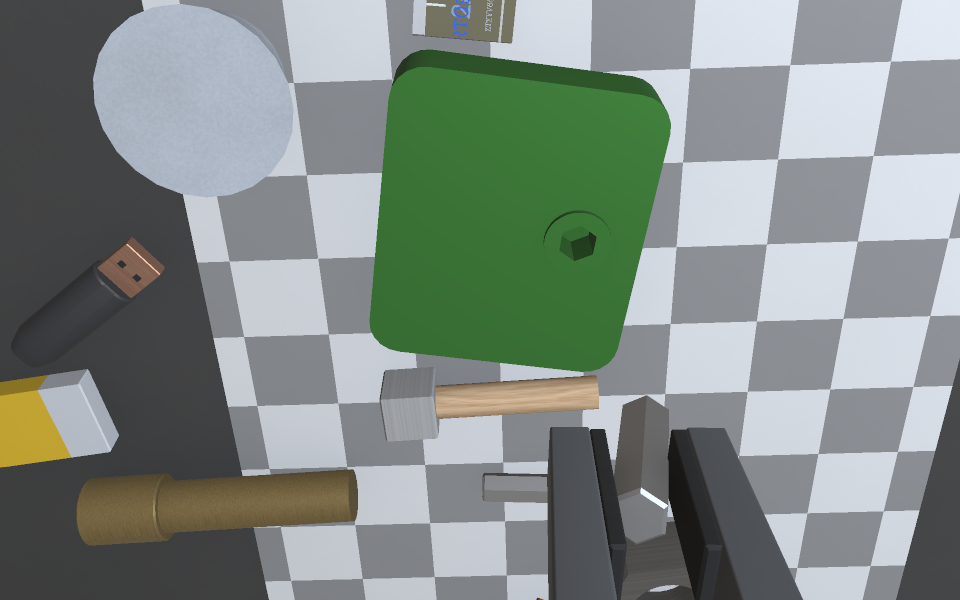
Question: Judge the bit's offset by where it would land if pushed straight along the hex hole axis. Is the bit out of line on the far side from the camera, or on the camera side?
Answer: On the camera side, 2 mm.
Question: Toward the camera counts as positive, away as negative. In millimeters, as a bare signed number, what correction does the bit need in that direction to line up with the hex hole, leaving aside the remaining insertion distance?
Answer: -2
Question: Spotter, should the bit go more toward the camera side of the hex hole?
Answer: No
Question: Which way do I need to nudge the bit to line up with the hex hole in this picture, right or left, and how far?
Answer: Left, 5 mm
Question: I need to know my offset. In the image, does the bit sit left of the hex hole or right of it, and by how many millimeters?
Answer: Right of it, 5 mm
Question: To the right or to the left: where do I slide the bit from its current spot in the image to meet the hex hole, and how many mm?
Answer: To the left, 5 mm
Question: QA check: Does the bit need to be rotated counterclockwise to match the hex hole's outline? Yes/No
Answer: No
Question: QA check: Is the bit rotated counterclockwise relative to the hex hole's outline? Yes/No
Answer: Yes
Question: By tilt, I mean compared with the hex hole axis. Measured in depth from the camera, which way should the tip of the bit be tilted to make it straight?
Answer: Toward the camera
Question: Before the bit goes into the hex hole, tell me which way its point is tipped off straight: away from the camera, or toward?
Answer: Away
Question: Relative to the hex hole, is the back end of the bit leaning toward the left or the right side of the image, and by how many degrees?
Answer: Toward the left side, 8 degrees
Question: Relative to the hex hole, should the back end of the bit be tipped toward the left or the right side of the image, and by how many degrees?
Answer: Toward the right side, 8 degrees
